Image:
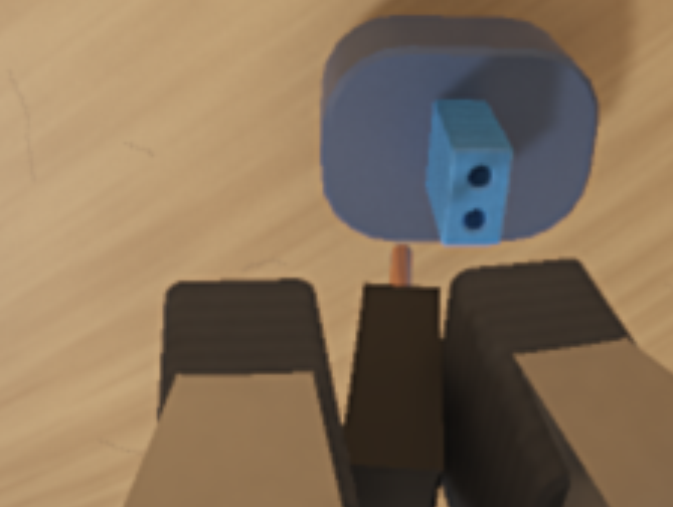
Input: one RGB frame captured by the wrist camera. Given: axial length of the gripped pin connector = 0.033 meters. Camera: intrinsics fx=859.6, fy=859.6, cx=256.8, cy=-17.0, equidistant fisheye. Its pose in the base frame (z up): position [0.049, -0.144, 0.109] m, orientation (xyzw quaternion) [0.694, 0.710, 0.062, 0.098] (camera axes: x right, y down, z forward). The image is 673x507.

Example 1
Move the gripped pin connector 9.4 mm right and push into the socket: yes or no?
No. Swing the gripped pin connector's tail end 6° right and 5° away from the camera, pivoting on its tip. Then make that move, and push it straight in.
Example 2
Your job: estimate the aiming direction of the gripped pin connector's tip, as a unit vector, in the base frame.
[0.05, 0.12, -0.99]
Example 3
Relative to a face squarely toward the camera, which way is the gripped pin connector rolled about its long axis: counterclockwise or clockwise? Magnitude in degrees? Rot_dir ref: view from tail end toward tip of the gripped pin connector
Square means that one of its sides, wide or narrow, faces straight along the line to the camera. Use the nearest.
clockwise, 2°
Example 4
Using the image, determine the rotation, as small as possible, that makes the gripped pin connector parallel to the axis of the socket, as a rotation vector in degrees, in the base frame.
[-7, 3, 0]
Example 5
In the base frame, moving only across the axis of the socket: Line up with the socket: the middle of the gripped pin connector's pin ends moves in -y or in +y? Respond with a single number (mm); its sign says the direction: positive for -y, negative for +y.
-9.0
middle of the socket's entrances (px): [477, 199]
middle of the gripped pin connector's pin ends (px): [400, 276]
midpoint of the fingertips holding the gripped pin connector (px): [374, 367]
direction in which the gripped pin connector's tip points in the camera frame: [0.18, -0.17, 0.97]
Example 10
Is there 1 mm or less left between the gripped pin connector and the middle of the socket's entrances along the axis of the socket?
no
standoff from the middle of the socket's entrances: 10.4 mm
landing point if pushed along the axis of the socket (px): [390, 224]
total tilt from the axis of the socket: 8°
